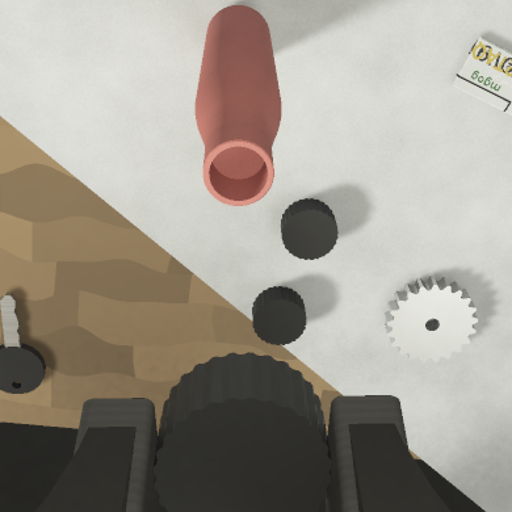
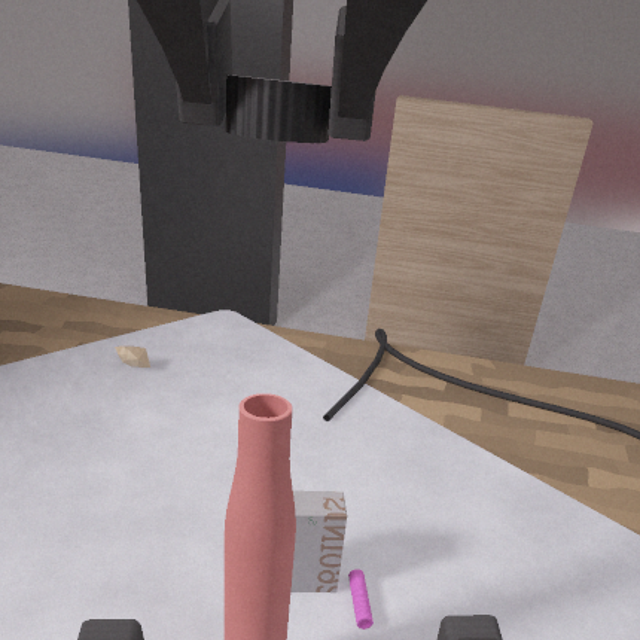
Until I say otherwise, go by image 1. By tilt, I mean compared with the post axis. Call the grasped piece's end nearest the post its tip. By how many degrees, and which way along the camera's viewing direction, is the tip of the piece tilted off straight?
5° away from the camera
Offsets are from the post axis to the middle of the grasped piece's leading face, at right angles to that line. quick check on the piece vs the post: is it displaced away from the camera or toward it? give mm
away from the camera, 8 mm
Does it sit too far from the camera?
Yes.
